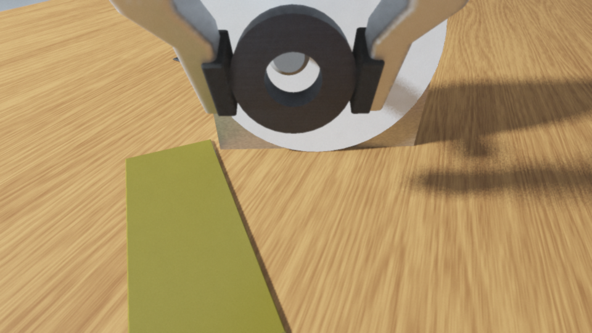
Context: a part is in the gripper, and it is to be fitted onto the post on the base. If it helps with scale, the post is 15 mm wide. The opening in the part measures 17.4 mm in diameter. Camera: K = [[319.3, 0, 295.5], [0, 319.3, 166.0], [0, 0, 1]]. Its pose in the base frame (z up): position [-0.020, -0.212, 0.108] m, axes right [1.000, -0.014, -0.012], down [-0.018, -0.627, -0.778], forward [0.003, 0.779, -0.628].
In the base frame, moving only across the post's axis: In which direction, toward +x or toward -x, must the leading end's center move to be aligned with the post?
-x
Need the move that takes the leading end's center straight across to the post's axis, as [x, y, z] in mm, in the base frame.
[-1.5, 0.0, -0.1]
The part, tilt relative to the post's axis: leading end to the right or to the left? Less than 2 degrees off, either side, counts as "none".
none
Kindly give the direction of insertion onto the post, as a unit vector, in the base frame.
[0.00, 1.00, 0.00]
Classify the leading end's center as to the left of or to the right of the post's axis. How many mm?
right, 1.5 mm
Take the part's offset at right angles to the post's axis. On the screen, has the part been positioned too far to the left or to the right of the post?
It has been positioned too far to the right.
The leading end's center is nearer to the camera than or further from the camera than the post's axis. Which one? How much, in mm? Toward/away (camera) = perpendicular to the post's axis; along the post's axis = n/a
nearer, 0.1 mm
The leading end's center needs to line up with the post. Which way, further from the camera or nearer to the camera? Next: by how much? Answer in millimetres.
further, 0.1 mm
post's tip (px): (288, 57)
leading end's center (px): (293, 67)
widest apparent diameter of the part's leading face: 117 px
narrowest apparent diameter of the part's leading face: 113 px
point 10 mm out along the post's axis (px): (288, 68)
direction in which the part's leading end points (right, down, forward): [-0.01, -0.63, 0.77]
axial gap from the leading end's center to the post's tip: 9.6 mm
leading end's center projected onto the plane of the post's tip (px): (292, 56)
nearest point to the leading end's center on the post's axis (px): (288, 67)
